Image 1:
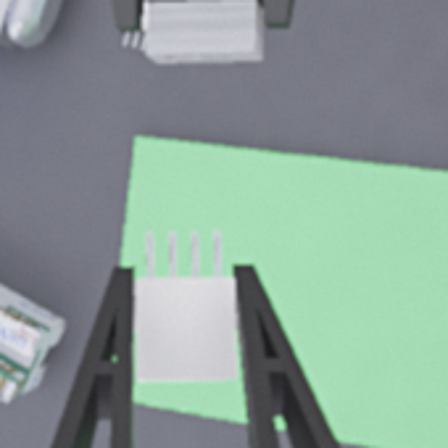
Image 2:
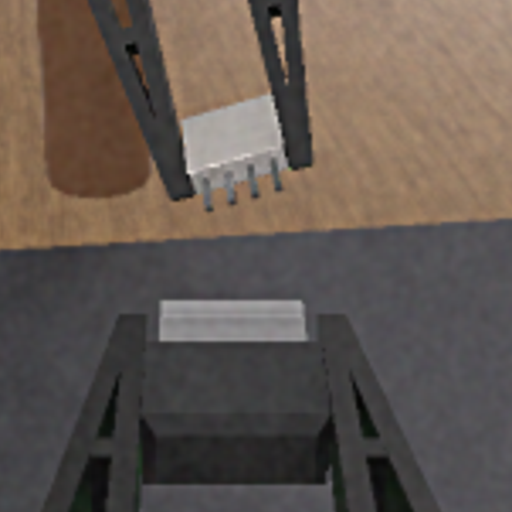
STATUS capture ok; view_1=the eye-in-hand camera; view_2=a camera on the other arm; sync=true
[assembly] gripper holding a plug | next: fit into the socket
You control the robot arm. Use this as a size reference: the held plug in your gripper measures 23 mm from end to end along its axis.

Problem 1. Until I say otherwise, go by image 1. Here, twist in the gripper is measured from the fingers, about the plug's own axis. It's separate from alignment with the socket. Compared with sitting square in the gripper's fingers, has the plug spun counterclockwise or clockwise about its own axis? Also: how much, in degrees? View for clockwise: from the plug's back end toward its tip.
2 degrees clockwise
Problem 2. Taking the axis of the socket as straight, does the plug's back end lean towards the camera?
yes
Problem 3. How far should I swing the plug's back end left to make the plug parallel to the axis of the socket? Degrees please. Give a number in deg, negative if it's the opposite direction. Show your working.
Tip at (183, 231)
20 mm back along its center line: (186, 362)
If it were straight, that would be at (179, 362)
The difference has a component of 6.3 px right
At about 6.53 px/mm, that's 6.3 / 6.53 = 1.0 mm
Its back end leans asin(1.0 / 20) = 3° that way, so its tip points left
Final answer: 3
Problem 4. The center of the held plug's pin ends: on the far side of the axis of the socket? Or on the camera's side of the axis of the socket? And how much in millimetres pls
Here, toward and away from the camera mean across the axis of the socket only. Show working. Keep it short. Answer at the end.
Image 1: tip at (183, 231), socket at (204, 57)
Image 2: tip at (243, 199), socket at (231, 324)
Let g be the gap along the axis, d the offset away from image 1's camera, and s the offset to the right in image 1
s ≈ -2.6 mm
In image 1 it looks 27.3 mm out along the axis: 0.98 g + 0.2 d = 27.3
In image 2 it looks 17.6 mm out along the axis: 0.6 g - 0.78 d - 0.15 s = 17.6
Solving: g = 28.0 mm, d = -0.5 mm
Final answer: 0.5 mm to the camera's side
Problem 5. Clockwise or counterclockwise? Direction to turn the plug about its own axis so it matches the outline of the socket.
counterclockwise
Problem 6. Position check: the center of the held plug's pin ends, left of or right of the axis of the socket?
left
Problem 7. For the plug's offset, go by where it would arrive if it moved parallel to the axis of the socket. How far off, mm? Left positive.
2.6 mm
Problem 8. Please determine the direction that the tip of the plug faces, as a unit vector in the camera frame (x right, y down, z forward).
[-0.02, -0.98, 0.21]
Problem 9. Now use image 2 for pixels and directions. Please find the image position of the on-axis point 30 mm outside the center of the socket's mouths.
(226, 198)
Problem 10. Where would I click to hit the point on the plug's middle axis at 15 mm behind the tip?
(234, 142)
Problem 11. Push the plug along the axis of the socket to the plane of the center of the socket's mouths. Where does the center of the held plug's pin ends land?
(250, 317)
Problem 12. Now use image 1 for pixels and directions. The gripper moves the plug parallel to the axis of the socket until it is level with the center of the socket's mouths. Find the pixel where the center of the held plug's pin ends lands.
(188, 56)
